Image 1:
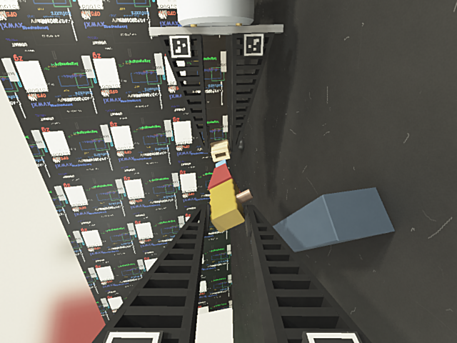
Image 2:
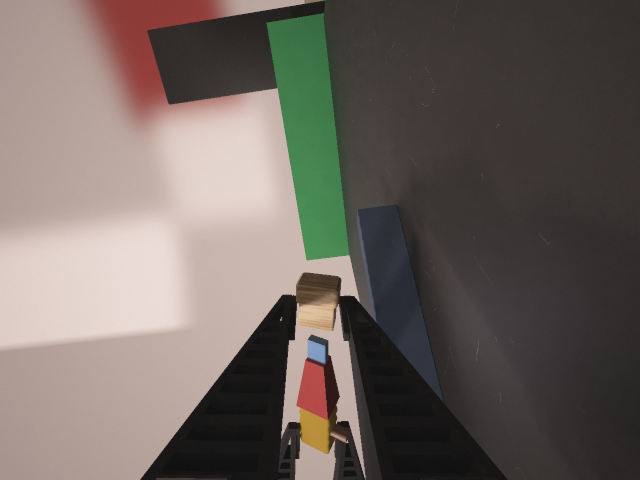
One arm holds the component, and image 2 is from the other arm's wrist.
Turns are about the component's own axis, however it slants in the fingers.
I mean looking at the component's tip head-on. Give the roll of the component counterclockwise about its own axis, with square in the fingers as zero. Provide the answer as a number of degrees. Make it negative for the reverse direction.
-30
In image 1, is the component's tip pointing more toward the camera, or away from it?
Away
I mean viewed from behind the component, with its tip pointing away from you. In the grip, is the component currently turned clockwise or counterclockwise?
Counterclockwise
